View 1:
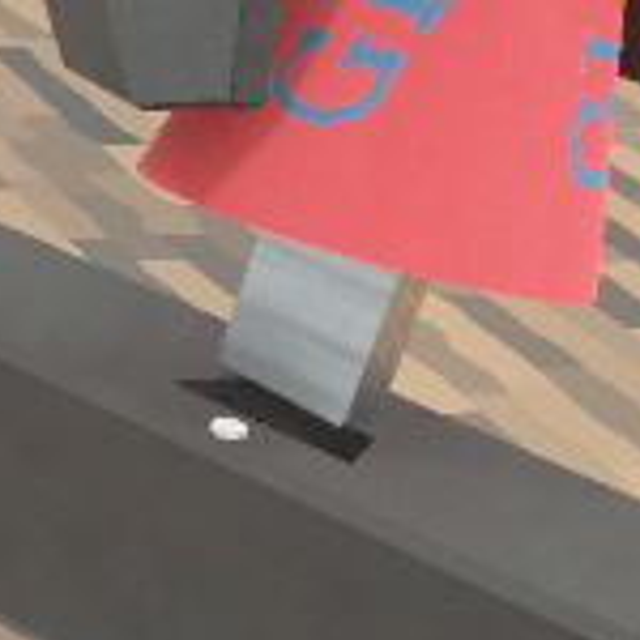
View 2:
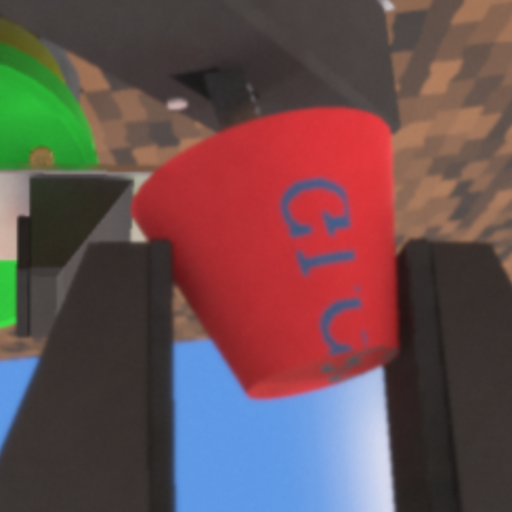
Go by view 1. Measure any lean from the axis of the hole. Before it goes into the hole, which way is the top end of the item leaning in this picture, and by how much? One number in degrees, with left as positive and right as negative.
-5°
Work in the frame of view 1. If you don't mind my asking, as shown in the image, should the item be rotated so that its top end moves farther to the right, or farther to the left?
Its top end should move 5° farther to the left.
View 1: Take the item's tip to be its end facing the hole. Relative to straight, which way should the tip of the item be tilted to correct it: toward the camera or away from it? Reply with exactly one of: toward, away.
away
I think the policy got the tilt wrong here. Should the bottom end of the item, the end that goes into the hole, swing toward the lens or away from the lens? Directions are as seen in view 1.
away
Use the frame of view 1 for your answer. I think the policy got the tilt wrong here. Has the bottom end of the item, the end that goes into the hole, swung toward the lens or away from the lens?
toward
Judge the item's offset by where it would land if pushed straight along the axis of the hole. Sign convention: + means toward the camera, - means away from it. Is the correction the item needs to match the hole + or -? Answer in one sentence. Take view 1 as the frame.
The correction is +.
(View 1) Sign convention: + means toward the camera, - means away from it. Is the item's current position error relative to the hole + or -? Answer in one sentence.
The error is -.
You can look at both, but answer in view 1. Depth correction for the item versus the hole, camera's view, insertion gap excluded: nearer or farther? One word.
nearer
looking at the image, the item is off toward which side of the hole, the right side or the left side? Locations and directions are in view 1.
the right side
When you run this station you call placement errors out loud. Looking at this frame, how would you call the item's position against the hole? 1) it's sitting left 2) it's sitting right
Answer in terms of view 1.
2
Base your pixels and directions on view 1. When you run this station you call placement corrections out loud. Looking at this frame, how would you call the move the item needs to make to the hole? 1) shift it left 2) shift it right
1
